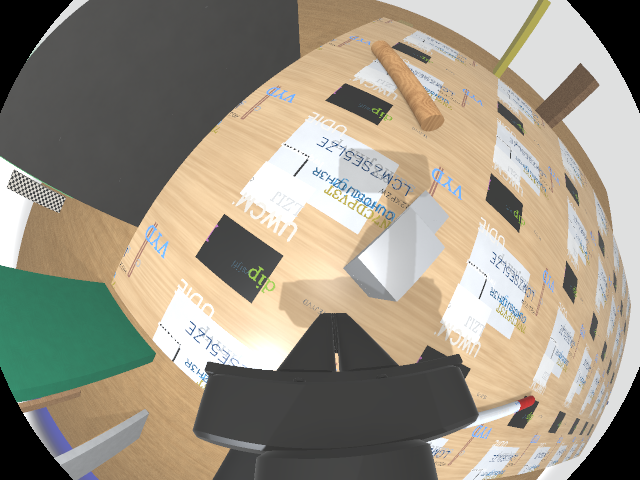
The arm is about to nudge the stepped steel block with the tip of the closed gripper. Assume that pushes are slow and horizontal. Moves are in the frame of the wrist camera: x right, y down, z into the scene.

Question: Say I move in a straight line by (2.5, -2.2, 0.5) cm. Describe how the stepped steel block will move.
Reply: It slides along with almost no turn.

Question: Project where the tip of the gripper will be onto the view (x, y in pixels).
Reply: (374, 276)

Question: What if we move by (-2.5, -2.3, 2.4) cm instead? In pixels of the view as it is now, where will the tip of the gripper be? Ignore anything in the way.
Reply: (294, 271)

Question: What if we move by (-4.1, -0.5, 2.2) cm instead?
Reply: (272, 296)
